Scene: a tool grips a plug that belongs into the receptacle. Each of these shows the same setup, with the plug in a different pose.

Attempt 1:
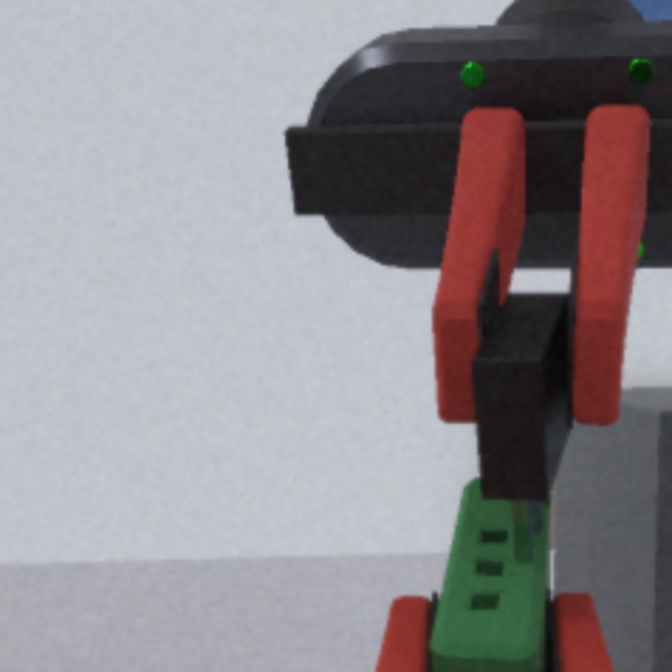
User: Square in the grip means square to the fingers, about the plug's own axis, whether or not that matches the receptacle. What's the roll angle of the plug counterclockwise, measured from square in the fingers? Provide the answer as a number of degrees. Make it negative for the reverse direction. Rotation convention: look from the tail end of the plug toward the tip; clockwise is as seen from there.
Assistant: -6

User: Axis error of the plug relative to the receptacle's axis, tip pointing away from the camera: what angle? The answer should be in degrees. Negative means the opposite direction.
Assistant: -2
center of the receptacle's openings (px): (490, 565)

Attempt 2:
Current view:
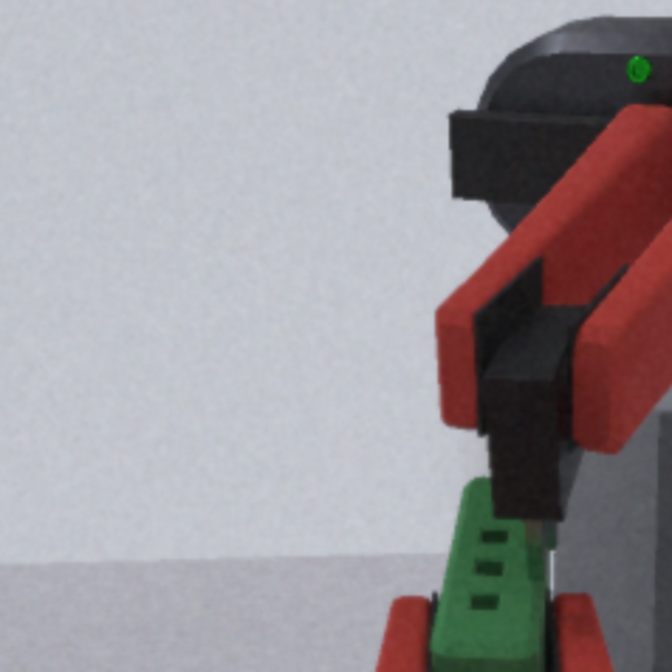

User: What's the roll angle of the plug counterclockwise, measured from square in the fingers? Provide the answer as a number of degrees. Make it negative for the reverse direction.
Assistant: 10

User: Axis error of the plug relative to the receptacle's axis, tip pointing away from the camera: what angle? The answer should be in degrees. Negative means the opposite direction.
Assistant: -2
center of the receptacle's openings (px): (490, 565)

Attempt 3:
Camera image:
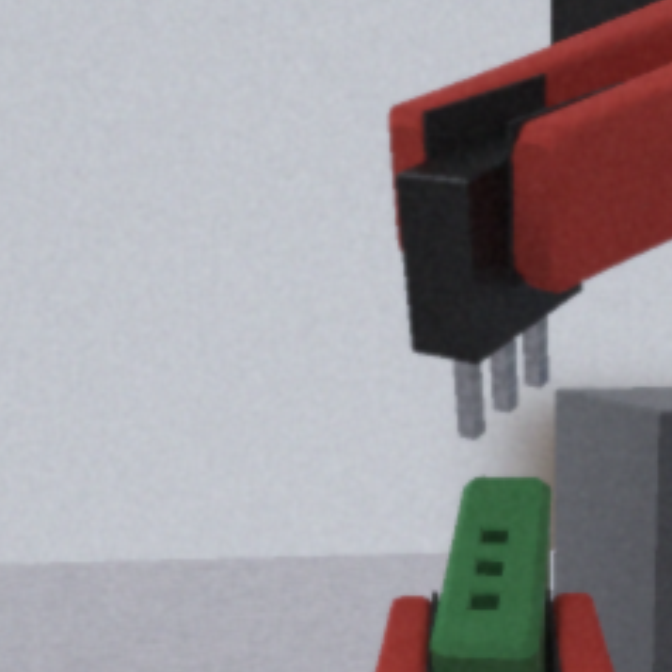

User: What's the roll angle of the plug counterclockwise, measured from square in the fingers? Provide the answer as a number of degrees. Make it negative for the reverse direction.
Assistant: 5

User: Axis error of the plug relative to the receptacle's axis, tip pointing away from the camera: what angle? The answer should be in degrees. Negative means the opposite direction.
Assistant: -1
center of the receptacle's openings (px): (490, 565)

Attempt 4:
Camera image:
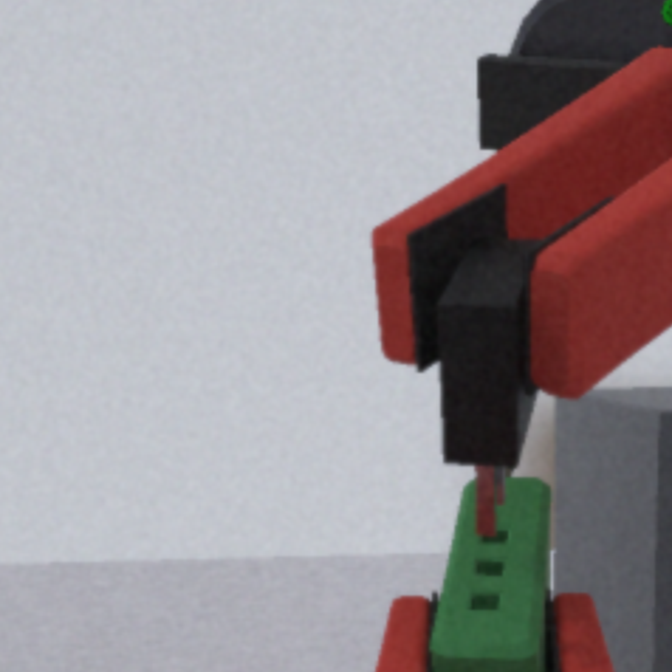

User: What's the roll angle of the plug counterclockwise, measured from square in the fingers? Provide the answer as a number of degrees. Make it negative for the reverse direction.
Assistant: 21

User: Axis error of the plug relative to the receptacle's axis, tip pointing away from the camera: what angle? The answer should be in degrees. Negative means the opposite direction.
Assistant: -2
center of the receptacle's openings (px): (490, 565)

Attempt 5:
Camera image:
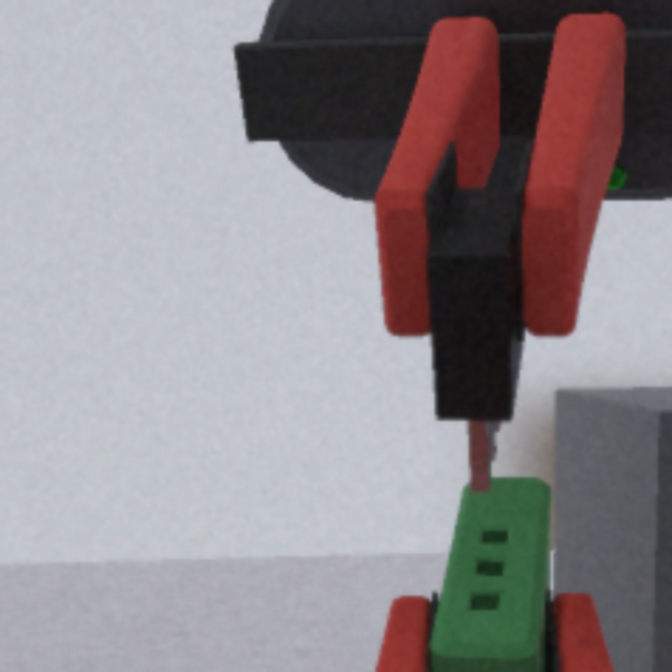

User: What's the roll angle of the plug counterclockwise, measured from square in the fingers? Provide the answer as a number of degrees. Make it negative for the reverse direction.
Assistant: 0

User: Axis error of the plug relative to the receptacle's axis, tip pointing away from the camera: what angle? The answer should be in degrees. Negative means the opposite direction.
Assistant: 0
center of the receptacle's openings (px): (490, 565)
